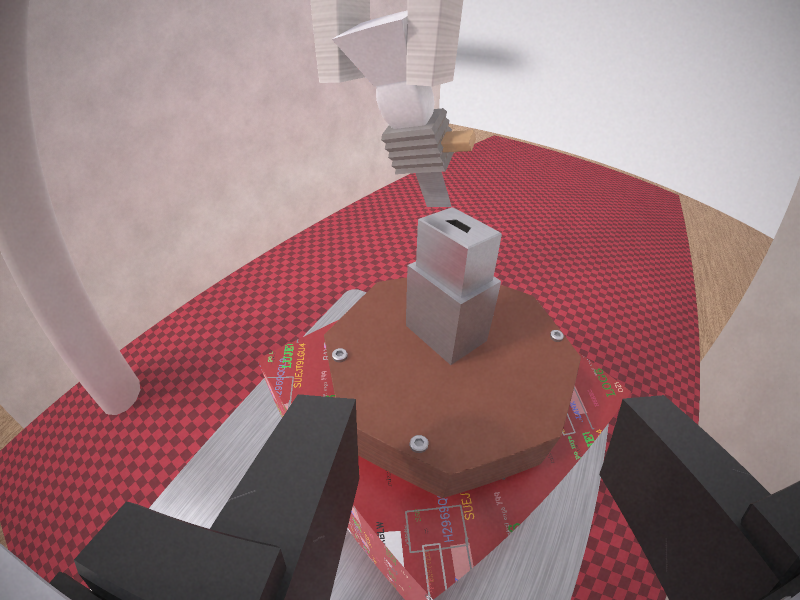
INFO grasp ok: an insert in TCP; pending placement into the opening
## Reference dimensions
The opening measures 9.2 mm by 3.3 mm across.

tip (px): (440, 204)
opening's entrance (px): (459, 225)
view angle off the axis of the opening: 62°
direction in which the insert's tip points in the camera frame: [0.30, 0.60, 0.74]
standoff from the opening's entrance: 3.1 mm
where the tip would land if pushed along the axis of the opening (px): (439, 213)
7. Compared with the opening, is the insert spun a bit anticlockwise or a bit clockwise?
anticlockwise
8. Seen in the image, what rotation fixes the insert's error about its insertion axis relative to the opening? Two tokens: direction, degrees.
clockwise 30
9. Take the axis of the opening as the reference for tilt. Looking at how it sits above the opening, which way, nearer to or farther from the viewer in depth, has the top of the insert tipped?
Toward the viewer
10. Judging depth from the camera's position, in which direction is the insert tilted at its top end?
Toward the camera's position
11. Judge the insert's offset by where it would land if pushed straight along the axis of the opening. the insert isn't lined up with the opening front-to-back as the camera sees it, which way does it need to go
forward, toward the camera
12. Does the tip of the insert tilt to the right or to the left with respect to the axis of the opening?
right
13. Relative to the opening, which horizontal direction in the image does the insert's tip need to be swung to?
Left
